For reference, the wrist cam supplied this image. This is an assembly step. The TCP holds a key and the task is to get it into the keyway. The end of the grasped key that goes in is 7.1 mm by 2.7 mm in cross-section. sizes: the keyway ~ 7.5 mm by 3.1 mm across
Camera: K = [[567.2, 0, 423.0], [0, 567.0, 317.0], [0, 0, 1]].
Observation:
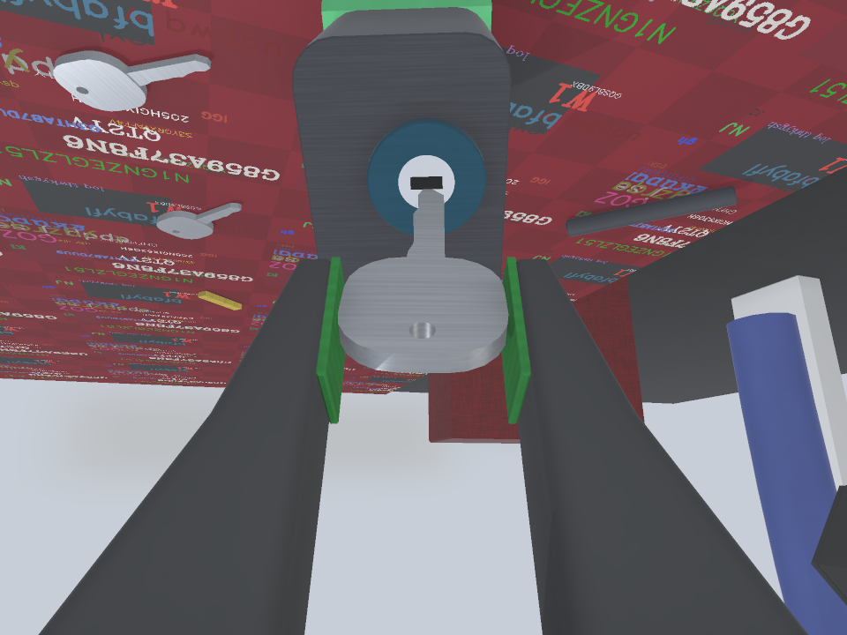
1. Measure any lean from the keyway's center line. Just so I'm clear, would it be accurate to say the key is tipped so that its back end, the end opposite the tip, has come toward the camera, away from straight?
No
